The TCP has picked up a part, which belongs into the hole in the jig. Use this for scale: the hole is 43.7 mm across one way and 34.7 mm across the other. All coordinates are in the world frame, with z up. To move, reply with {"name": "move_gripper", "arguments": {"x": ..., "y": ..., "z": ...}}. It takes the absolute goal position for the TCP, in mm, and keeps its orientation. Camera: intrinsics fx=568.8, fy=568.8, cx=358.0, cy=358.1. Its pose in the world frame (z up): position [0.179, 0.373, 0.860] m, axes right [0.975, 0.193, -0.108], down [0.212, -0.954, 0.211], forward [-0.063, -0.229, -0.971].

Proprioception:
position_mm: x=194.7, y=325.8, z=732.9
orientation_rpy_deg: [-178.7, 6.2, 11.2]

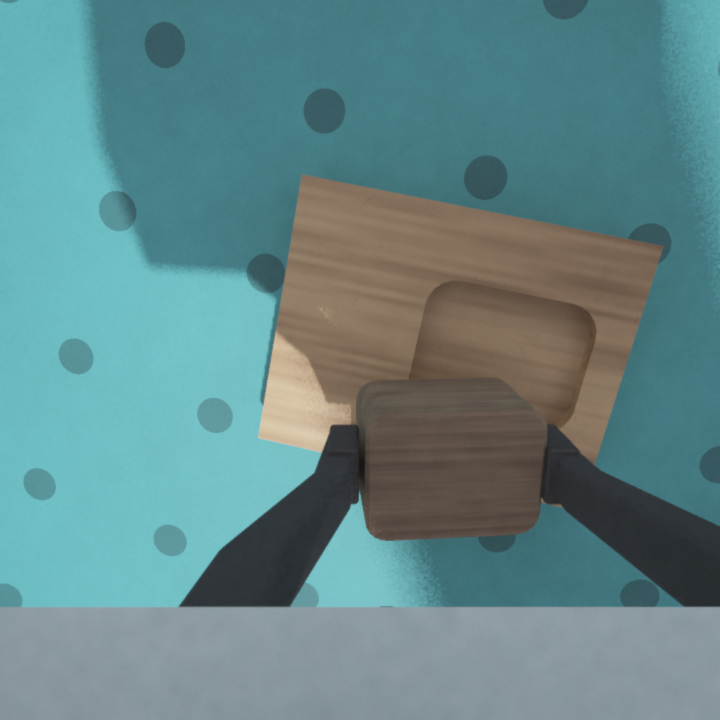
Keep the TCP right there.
{"name": "move_gripper", "arguments": {"x": 194.7, "y": 325.8, "z": 732.9}}

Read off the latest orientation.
[-178.7, 6.2, 11.2]

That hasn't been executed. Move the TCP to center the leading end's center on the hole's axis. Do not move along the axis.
{"name": "move_gripper", "arguments": {"x": 208.1, "y": 346.1, "z": 732.9}}
